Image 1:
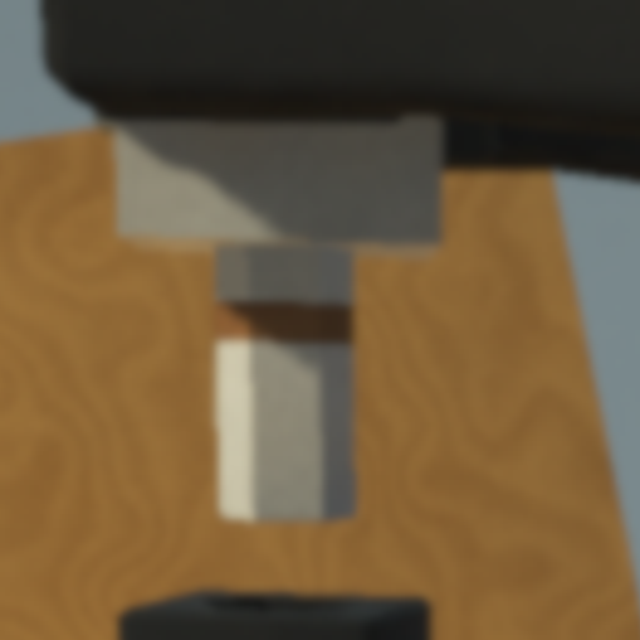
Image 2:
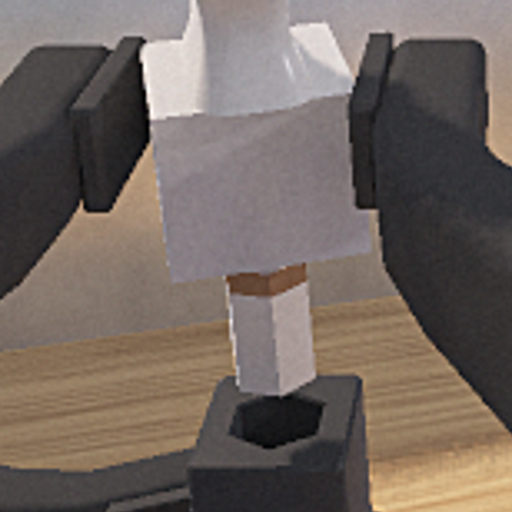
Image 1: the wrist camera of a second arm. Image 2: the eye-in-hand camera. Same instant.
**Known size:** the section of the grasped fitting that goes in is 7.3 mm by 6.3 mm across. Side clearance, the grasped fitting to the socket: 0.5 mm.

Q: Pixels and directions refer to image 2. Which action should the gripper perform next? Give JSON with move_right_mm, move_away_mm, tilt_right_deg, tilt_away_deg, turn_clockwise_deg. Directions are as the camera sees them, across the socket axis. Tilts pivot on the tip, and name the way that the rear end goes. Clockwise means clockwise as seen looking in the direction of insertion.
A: {"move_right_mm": -0.1, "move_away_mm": 0.5, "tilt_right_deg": 0, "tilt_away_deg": 0, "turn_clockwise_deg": 17}
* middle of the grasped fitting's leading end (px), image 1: (288, 517)
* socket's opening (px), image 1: (280, 603)
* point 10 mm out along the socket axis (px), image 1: (277, 420)
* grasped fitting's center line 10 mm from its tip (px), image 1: (285, 332)
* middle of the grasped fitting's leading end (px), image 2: (275, 374)
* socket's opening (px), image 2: (277, 418)
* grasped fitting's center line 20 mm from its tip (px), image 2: (254, 160)
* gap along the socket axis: 4.7 mm
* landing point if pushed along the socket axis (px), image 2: (279, 421)
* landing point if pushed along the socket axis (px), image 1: (289, 602)
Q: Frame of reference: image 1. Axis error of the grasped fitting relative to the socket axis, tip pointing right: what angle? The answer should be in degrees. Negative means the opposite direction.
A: 0
